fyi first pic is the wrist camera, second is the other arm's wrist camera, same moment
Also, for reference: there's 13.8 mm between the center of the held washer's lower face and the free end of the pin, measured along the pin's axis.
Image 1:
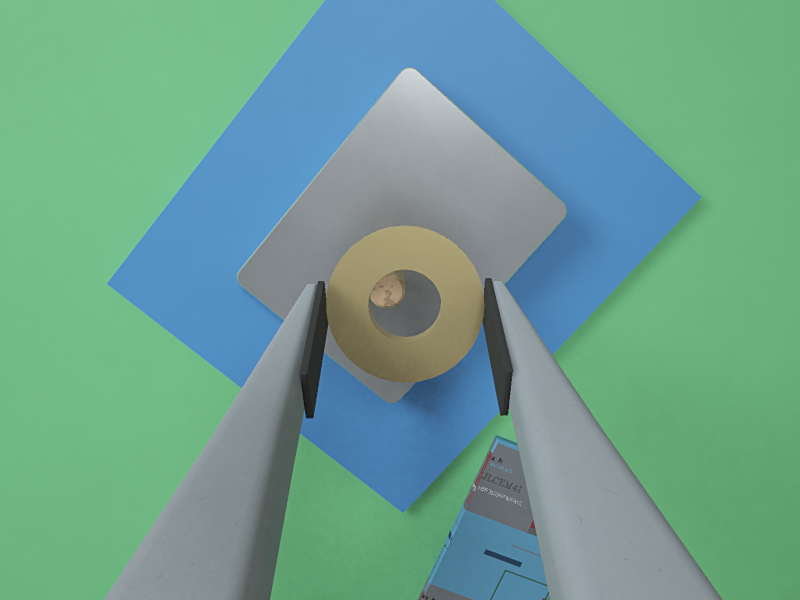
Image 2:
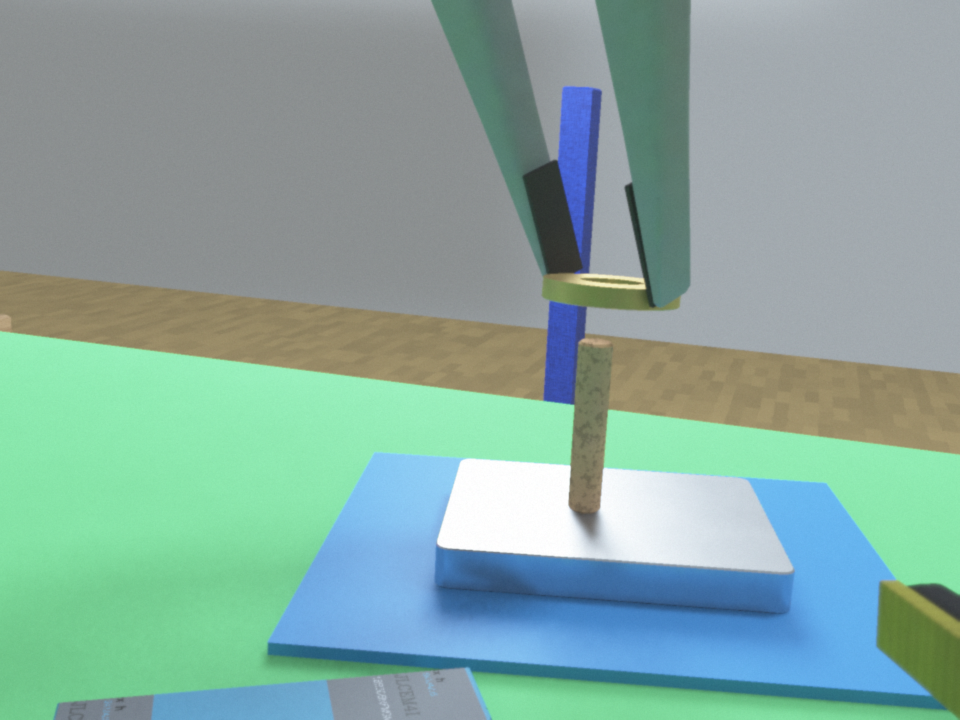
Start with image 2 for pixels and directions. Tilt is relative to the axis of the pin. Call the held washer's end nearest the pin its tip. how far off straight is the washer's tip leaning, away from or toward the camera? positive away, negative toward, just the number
-4°
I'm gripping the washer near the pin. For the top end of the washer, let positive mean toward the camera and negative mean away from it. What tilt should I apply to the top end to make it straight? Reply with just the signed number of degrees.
4
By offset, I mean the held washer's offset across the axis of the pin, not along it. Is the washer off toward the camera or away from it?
toward
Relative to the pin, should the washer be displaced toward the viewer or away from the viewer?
Away from the viewer
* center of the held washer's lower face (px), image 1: [405, 302]
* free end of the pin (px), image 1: [386, 291]
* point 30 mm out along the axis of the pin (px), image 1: [384, 314]
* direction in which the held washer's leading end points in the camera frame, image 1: [0.03, -0.16, 0.99]
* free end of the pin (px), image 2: [596, 341]
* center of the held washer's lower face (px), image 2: [610, 301]
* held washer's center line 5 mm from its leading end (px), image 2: [611, 285]
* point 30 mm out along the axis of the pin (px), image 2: [602, 247]
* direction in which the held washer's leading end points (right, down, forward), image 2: [-0.07, 0.98, 0.17]
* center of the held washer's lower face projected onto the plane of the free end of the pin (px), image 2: [606, 345]
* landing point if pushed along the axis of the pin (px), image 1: [404, 292]
